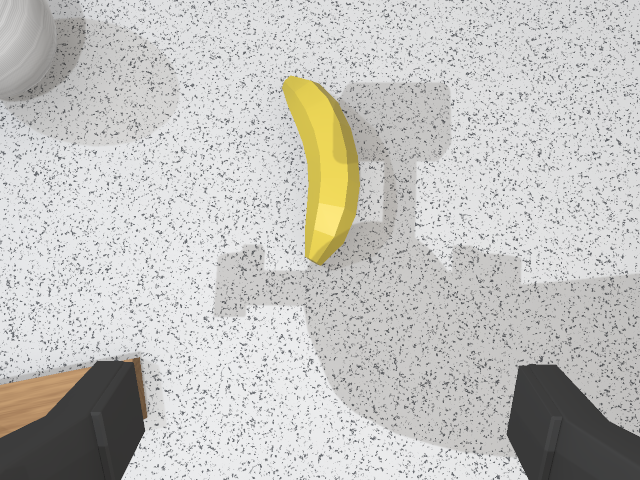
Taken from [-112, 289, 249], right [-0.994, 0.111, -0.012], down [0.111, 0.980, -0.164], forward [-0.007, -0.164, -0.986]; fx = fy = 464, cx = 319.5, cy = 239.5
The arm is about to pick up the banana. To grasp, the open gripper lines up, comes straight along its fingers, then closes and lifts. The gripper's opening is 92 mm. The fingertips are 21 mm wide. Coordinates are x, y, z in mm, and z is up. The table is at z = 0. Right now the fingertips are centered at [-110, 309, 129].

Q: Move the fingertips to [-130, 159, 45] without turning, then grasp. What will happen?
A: The fingers miss it, and close on air.
